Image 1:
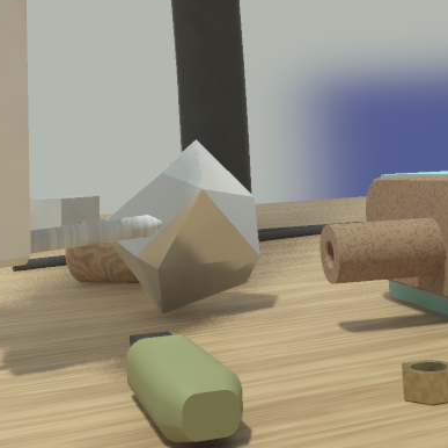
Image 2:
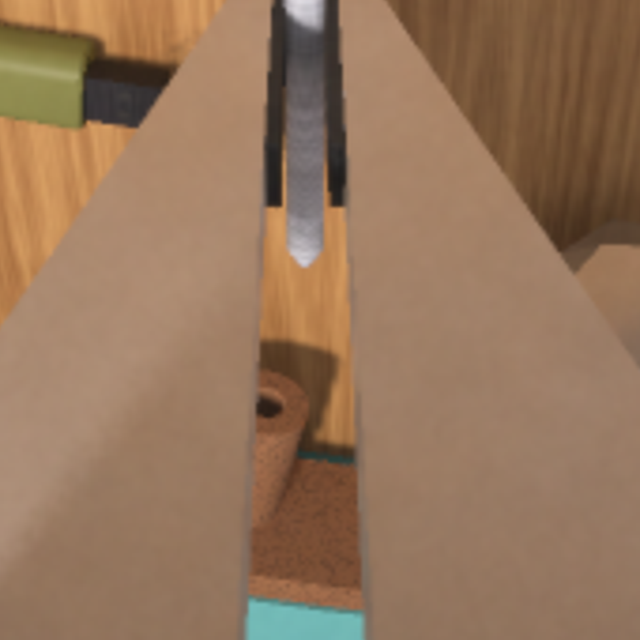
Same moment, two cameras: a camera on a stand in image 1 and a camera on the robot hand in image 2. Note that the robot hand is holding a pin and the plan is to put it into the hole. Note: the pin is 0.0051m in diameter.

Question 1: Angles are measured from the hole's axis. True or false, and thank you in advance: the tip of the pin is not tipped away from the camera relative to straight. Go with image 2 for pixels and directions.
True

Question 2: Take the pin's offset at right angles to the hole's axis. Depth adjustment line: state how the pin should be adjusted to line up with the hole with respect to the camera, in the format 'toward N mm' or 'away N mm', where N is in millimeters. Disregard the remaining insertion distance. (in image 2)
away 10 mm

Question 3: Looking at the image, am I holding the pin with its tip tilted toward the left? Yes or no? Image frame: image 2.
No
